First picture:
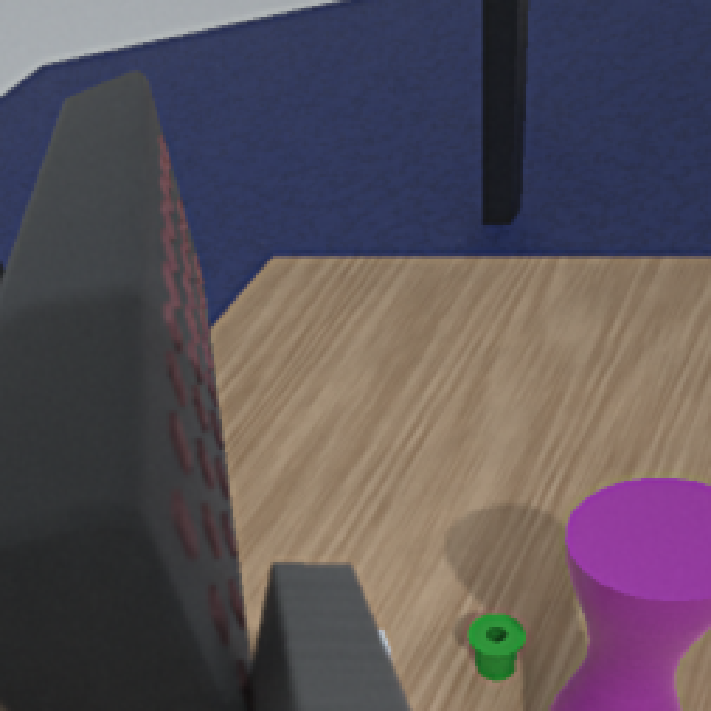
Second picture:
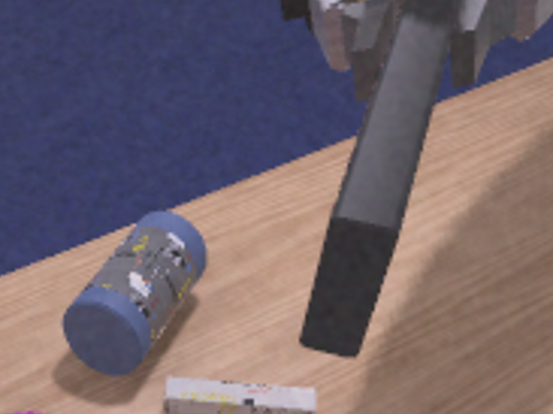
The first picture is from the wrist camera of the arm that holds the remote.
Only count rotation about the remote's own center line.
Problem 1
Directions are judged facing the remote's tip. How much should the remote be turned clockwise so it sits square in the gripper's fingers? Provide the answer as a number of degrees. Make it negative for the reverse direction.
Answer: -20
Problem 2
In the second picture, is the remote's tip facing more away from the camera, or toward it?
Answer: Toward
